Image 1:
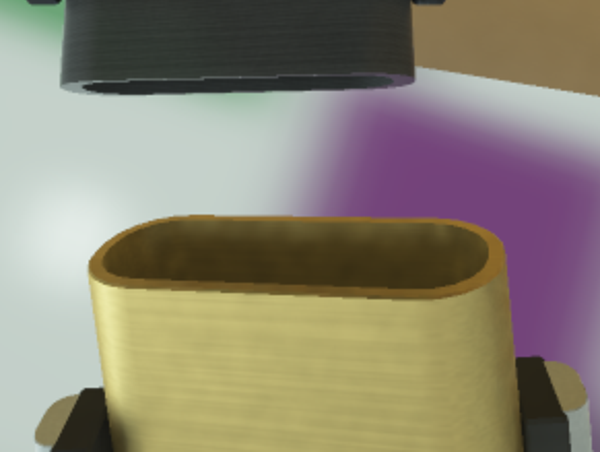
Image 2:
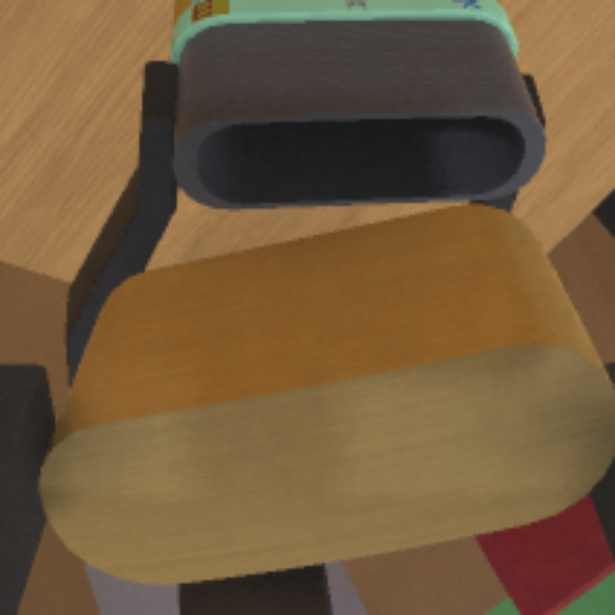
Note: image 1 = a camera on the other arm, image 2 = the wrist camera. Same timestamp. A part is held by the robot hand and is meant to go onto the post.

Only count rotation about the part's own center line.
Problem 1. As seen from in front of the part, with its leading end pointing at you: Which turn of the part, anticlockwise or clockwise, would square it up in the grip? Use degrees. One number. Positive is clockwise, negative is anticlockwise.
-13

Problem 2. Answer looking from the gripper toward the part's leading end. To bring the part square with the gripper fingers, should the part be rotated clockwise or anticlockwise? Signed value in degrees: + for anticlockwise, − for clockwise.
-13

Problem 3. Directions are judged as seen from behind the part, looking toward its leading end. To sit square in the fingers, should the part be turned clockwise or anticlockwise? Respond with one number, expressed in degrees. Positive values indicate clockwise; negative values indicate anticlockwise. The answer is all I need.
13

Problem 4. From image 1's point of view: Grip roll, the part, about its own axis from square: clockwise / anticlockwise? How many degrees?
Clockwise, 13°

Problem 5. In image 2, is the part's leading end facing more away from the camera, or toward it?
Away
